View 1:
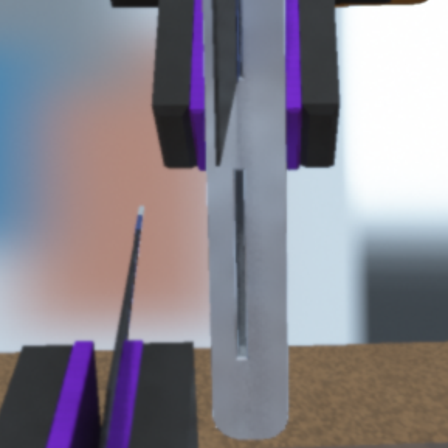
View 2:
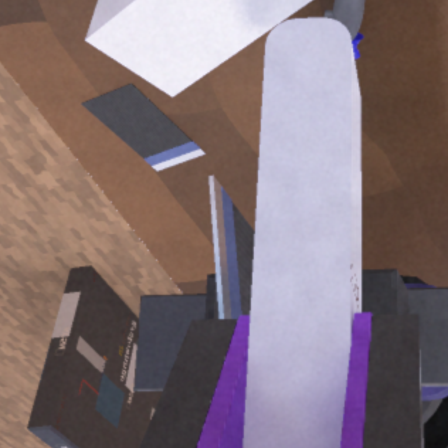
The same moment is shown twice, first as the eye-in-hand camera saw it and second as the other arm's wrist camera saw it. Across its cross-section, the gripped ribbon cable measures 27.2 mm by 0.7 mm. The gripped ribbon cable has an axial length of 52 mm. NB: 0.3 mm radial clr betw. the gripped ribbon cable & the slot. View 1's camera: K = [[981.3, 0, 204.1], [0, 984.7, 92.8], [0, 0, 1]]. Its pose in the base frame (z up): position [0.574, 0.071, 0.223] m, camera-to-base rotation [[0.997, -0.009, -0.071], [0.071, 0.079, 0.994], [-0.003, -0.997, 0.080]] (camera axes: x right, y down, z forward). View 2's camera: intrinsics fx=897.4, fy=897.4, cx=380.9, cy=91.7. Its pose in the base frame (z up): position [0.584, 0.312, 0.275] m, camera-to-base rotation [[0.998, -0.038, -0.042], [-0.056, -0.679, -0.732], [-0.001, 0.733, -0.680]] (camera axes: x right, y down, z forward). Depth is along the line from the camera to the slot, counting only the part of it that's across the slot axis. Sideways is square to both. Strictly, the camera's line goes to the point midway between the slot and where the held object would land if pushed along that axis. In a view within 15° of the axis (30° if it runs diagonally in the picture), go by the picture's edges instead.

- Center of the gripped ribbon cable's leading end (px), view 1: [130, 303]
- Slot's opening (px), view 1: [240, 266]
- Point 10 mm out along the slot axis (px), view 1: [237, 293]
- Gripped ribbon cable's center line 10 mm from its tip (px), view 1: [125, 334]
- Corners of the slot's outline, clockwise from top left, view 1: [234, 170], [243, 170], [246, 358], [237, 358]
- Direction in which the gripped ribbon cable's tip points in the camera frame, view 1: [-0.01, -0.17, 0.99]
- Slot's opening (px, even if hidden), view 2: [311, 254]
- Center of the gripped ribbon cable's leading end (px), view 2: [217, 262]
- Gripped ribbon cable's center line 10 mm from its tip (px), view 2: [236, 282]
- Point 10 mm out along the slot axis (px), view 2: [320, 275]
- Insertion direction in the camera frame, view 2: [-0.05, -0.46, -0.88]
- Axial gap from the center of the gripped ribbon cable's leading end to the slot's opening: 8.7 mm
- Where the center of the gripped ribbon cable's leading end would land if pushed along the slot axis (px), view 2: [203, 242]
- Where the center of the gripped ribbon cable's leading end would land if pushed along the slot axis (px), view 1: [138, 279]
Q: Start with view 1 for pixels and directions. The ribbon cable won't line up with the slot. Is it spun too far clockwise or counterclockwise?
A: It's spun 9° too far clockwise.
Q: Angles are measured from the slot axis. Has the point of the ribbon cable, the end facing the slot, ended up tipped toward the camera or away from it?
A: Away from it
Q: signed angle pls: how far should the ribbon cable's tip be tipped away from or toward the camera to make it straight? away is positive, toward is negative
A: -2°
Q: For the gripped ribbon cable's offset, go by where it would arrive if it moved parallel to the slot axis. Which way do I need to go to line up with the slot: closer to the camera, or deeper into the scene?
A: Closer to the camera.
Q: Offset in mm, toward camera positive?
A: -5.4 mm
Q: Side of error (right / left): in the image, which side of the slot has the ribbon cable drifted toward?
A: Left
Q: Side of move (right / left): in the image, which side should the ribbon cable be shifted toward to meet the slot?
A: Right
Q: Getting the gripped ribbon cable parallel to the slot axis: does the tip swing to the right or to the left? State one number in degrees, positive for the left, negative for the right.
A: -4
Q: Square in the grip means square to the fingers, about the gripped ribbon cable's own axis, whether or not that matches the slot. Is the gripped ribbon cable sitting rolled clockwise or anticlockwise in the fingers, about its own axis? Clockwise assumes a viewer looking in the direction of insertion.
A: Clockwise
